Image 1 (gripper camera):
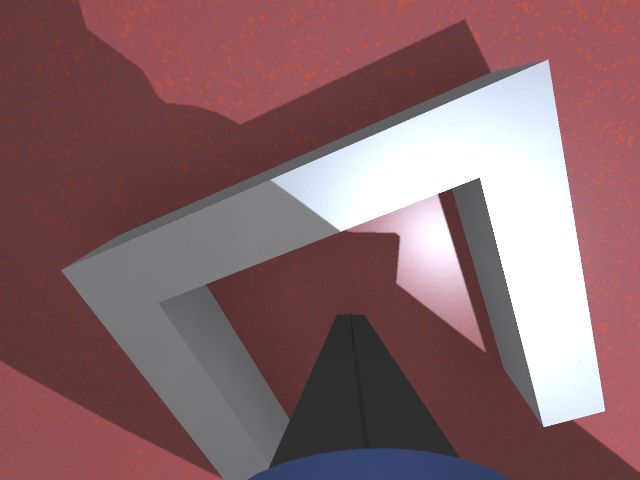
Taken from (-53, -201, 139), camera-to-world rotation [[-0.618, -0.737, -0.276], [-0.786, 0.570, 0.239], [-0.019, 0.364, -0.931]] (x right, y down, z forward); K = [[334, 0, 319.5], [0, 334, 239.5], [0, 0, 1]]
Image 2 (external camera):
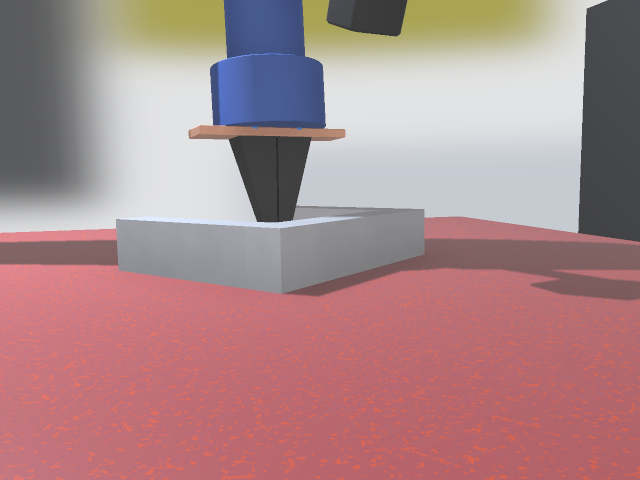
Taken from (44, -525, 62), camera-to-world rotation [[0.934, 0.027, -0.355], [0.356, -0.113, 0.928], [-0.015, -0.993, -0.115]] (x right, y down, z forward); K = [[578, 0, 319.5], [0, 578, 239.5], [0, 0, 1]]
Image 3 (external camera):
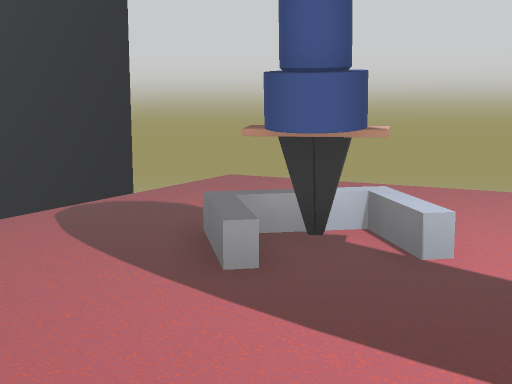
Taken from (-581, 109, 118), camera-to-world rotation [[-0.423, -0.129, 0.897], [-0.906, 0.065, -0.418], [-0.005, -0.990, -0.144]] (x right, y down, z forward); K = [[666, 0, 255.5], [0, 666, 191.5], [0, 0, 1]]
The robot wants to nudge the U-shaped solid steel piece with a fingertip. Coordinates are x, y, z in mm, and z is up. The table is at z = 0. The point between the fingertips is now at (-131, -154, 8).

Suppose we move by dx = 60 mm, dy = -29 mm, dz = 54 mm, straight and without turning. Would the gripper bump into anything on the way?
No.
